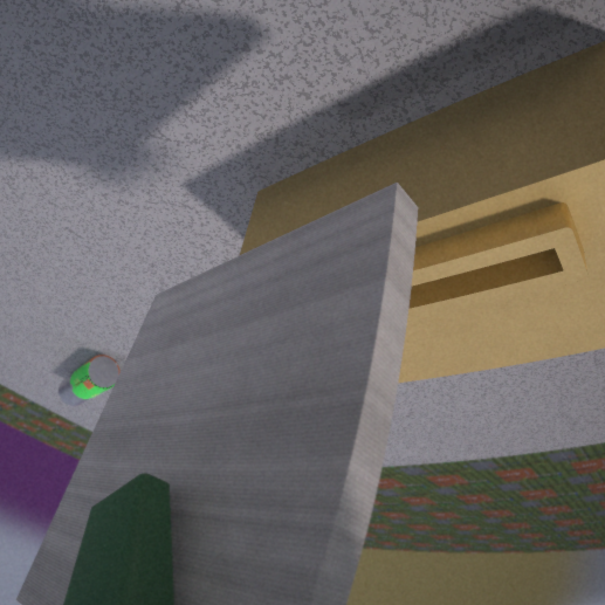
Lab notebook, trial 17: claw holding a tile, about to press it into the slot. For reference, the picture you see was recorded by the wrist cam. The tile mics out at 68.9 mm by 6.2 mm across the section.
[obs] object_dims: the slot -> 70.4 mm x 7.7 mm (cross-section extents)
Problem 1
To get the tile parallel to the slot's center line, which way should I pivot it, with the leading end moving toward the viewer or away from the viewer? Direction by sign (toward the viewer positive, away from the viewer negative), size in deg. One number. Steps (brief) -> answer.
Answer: If it were straight, the tile would be seen about 54° from end-on
It's seen about 52° from end-on
Its back end leans 54 - 52 = 2° toward the viewer, so its leading end points away from the viewer
Answer: 2
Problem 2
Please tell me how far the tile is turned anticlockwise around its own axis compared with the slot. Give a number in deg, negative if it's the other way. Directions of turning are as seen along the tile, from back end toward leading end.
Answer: 4
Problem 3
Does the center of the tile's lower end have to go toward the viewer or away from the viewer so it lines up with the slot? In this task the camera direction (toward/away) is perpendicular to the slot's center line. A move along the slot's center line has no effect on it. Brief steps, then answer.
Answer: Leading end at (262, 258), slot at (410, 297)
Gap along the axis ≈ 6.7 mm
Pushed straight in, it lands at (268, 233)
Its miss has a component of 40.9 px toward the viewer
Scale that way ≈ 2.8 px/mm
Offset = 40.9 / 2.8 = 14.6 mm
Answer: Away
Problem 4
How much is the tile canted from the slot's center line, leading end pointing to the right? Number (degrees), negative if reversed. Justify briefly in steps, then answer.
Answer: Leading end at (262, 258)
30 mm back along its center line: (215, 391)
If it were straight, that would be at (223, 395)
The difference has a component of 7.0 px to the left
At about 5.7 px/mm, that's 7.0 / 5.7 = 1.2 mm
Its back end leans asin(1.2 / 30) = 2° that way, so its leading end points to the right
Answer: 2
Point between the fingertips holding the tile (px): (161, 506)
